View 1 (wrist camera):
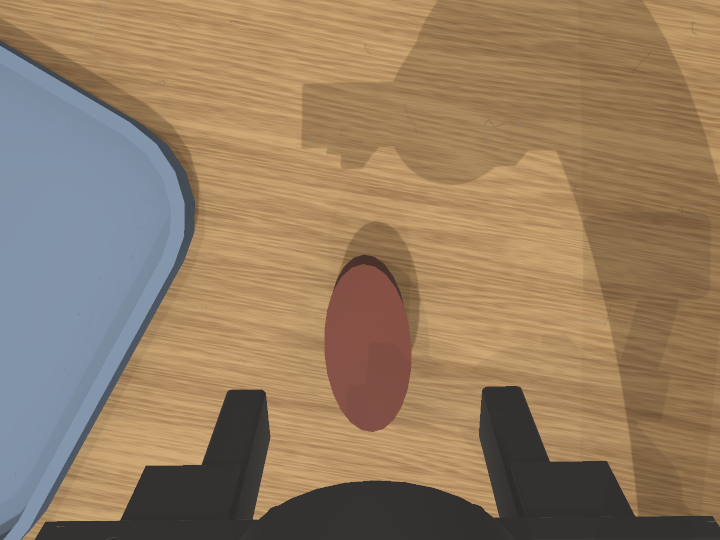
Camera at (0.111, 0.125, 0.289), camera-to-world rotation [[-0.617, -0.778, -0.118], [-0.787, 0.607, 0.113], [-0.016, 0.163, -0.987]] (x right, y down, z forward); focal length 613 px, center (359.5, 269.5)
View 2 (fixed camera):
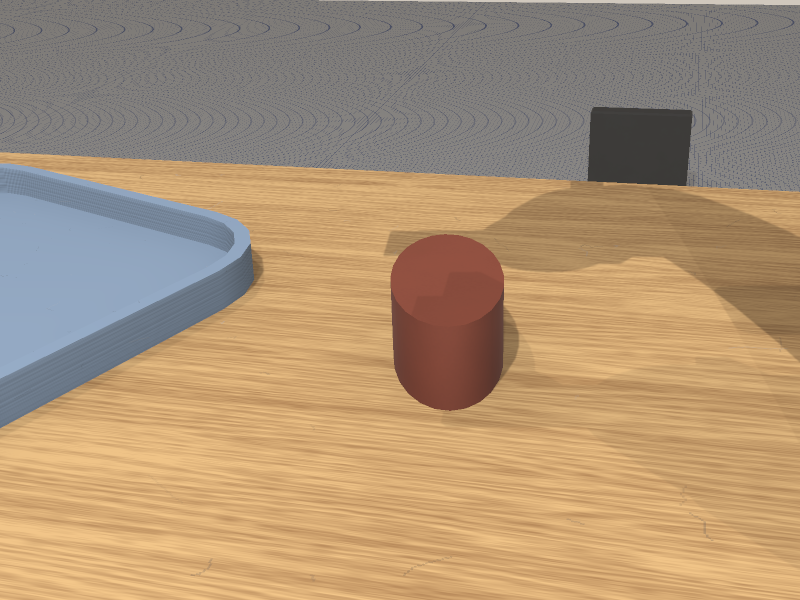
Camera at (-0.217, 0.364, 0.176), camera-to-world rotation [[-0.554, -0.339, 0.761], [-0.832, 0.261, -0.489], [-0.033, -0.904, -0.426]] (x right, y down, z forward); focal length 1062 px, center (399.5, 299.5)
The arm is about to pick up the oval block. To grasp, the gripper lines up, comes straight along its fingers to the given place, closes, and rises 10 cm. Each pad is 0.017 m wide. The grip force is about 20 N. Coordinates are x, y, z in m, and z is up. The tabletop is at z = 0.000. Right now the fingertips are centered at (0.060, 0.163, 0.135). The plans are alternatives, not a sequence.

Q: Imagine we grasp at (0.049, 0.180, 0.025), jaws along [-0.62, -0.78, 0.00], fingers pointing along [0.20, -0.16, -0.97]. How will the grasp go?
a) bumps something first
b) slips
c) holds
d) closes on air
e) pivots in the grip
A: c

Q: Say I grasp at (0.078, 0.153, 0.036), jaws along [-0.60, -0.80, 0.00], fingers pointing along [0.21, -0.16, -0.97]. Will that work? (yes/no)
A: no

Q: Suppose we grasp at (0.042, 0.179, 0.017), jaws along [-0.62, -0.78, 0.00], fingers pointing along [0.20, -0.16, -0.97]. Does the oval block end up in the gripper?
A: Yes.

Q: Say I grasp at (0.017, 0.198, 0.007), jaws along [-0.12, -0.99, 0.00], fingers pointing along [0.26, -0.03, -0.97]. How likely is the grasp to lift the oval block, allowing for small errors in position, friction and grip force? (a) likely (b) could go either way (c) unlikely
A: c

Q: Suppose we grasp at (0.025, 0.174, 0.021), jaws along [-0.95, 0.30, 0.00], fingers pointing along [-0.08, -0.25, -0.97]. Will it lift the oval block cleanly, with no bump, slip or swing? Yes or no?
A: No

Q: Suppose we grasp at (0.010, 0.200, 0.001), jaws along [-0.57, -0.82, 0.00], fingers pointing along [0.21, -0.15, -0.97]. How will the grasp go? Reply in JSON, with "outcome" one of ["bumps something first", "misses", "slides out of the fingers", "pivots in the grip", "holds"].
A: {"outcome": "bumps something first"}

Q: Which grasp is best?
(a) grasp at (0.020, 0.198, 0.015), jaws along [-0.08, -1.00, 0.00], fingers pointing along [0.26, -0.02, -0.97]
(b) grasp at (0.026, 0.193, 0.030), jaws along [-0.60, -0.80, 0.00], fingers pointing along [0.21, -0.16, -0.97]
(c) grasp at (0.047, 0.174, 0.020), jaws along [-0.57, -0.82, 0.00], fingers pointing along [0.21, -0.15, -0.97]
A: (c)

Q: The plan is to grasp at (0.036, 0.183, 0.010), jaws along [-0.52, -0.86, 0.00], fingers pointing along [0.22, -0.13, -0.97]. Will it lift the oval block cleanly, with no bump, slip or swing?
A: Yes

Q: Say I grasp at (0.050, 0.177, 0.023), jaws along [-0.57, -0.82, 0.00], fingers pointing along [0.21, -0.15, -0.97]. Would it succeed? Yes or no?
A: Yes
